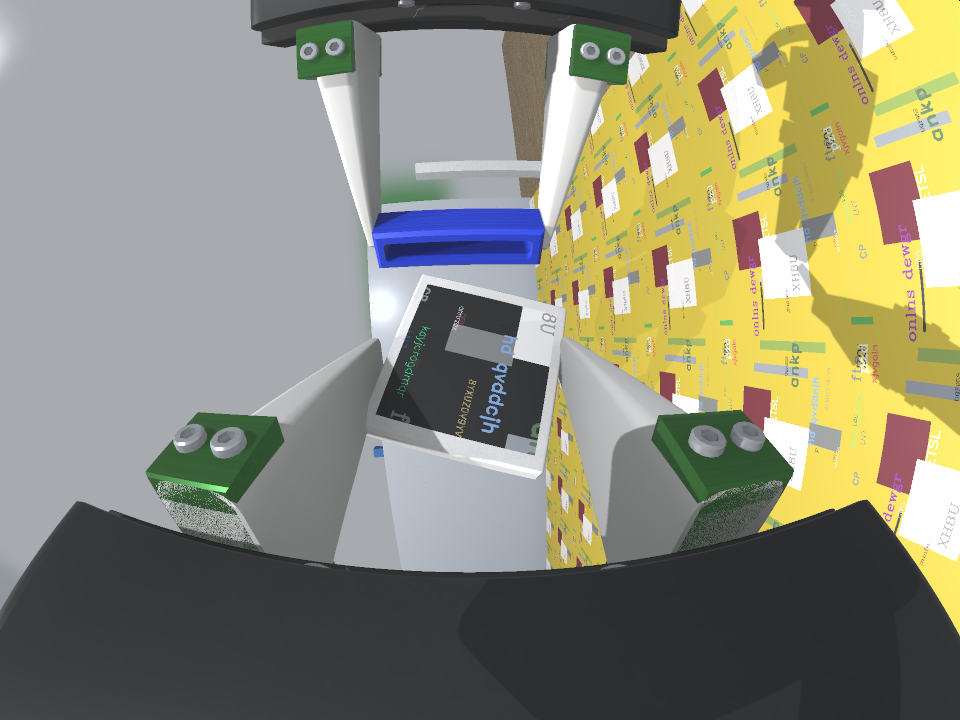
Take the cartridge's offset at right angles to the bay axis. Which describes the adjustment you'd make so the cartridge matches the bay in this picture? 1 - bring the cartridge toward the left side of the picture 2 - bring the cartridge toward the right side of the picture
1
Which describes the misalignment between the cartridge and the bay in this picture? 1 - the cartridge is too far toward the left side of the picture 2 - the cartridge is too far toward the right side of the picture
2
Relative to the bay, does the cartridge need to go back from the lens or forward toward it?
Forward toward the lens, 10 mm.
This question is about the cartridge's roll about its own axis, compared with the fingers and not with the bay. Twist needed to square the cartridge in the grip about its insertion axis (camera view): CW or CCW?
CCW
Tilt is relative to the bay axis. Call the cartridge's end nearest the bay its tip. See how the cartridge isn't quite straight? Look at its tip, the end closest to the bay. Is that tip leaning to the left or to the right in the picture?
Right
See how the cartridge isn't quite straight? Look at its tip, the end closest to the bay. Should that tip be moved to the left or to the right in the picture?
Left
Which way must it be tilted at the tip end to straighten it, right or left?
left
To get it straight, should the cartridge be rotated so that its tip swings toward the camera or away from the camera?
Away from the camera
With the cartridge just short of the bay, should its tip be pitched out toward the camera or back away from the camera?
Back away from the camera
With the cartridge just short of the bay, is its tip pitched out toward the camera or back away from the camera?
Out toward the camera
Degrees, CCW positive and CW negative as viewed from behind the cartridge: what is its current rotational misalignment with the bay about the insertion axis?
-6°
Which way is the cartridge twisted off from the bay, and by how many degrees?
Clockwise, 6°
